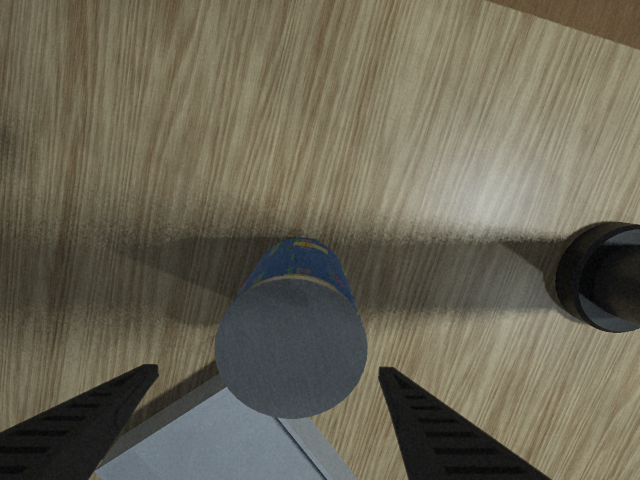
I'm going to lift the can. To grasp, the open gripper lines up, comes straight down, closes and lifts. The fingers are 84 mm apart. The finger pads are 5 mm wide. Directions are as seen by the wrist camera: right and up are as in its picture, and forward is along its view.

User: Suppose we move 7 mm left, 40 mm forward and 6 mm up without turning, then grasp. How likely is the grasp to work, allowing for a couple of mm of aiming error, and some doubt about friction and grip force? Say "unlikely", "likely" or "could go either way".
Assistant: unlikely

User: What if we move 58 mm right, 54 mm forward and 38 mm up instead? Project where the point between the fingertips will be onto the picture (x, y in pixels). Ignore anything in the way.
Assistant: (389, 261)

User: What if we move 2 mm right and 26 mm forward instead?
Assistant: (283, 348)

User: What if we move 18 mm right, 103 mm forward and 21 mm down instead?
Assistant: (318, 339)

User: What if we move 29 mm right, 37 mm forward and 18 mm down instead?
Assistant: (339, 376)
